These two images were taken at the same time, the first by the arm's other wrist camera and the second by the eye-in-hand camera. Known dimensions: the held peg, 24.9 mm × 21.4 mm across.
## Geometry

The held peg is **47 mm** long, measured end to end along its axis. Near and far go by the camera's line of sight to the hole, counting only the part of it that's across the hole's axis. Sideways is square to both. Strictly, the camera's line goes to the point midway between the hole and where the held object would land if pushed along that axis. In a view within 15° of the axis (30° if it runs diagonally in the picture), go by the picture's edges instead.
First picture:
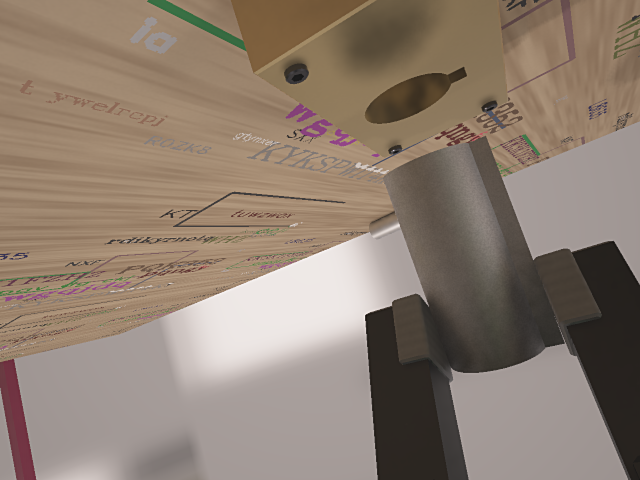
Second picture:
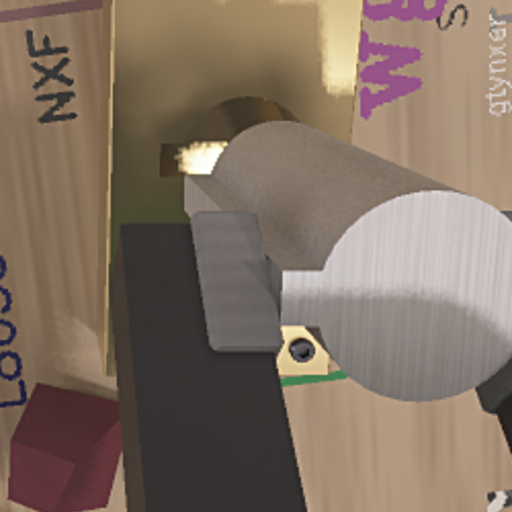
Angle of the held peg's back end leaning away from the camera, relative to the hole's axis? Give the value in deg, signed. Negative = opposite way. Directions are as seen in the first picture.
5
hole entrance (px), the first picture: (407, 100)
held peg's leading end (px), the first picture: (425, 162)
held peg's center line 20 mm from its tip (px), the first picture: (455, 242)
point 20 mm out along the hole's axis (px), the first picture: (435, 176)
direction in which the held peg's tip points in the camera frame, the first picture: [-0.32, -0.94, 0.07]
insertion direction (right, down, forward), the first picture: [-0.30, -0.94, 0.16]
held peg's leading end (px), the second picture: (278, 190)
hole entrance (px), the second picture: (244, 159)
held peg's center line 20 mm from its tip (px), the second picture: (325, 225)
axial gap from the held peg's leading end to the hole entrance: 16.2 mm
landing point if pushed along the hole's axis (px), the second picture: (250, 161)
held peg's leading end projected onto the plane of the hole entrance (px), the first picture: (403, 102)
